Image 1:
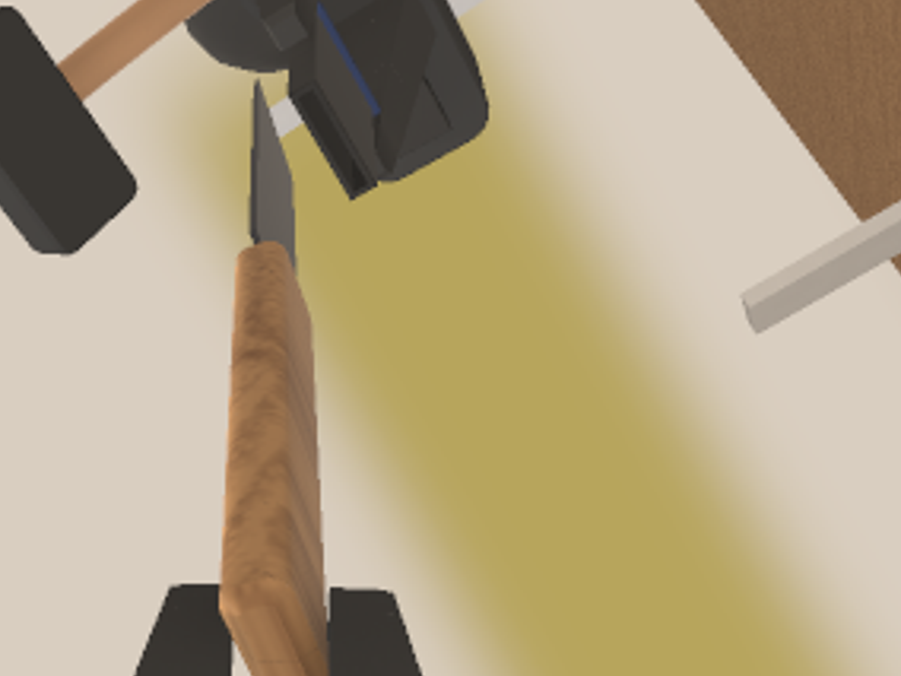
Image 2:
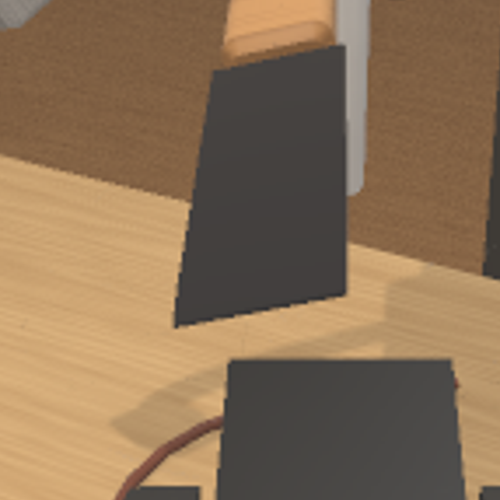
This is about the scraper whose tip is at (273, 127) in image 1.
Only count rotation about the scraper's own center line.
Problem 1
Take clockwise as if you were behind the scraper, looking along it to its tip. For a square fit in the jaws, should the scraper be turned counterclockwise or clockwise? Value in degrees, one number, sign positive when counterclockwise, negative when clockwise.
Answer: -20
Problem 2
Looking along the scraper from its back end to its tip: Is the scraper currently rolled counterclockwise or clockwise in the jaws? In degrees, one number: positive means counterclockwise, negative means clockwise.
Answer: 20
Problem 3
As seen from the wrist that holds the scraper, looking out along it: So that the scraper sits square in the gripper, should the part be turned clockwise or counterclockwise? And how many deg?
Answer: 20 deg clockwise
